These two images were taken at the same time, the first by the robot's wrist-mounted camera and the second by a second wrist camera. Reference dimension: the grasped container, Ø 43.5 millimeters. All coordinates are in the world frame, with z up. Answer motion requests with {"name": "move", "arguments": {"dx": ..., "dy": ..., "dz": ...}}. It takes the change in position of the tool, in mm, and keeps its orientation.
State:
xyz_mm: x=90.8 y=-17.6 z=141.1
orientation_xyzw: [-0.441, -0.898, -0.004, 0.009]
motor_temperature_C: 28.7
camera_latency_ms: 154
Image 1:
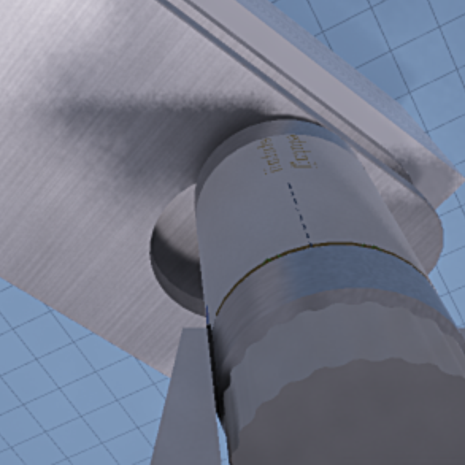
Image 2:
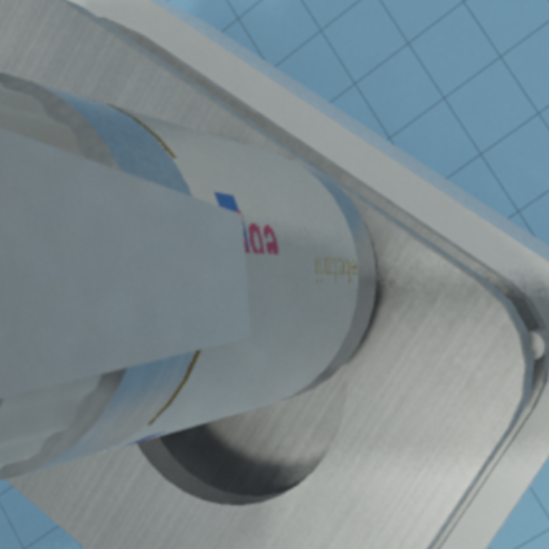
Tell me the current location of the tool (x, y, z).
x=90.8 y=-17.6 z=141.1
